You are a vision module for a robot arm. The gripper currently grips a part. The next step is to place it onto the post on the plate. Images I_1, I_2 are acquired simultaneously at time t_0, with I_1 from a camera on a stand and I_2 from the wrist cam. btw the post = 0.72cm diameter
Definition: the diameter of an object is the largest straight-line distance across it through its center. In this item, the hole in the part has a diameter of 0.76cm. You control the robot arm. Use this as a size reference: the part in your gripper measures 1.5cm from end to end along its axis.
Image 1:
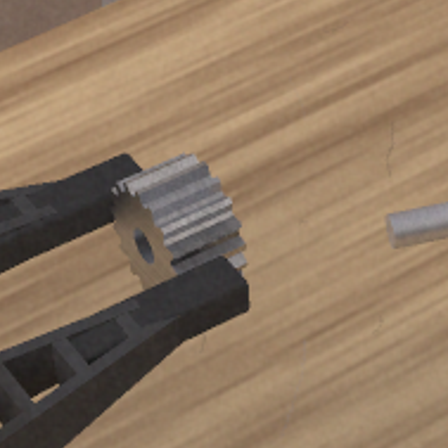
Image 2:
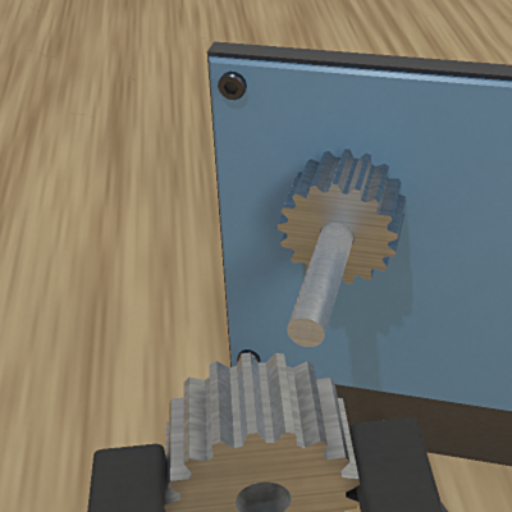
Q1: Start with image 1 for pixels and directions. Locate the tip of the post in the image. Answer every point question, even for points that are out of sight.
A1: (390, 231)

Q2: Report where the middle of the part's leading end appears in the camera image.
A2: (211, 215)

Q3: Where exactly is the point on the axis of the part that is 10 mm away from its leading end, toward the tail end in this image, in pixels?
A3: (166, 236)

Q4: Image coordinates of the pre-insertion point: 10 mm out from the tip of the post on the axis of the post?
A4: (341, 241)

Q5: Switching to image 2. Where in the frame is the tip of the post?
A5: (305, 332)

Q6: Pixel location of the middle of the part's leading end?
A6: (256, 419)

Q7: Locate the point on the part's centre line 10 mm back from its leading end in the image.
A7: (260, 472)

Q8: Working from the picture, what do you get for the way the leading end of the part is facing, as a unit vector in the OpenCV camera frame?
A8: [-0.09, -0.54, 0.83]

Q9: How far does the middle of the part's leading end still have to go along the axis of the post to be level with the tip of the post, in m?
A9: 0.0356 m

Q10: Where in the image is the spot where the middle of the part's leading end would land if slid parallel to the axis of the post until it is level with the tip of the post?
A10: (306, 273)

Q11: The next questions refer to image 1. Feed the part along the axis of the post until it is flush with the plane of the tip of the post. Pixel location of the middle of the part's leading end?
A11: (389, 180)

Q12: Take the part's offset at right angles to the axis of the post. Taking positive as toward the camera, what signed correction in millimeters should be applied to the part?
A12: -10.2 mm

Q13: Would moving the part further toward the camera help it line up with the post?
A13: No

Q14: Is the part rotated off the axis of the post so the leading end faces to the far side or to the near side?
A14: Far side

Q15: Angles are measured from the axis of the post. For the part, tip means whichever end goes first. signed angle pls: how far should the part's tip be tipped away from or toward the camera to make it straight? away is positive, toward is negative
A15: -14.1°

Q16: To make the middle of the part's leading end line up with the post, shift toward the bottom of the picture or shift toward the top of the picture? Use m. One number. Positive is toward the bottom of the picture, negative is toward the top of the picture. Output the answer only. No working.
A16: 0.0100

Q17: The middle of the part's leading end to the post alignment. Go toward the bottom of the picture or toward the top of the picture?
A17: Down

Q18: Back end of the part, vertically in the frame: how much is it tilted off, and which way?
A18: 12.5°, down

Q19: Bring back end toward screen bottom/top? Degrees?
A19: Toward screen top, 12.5°
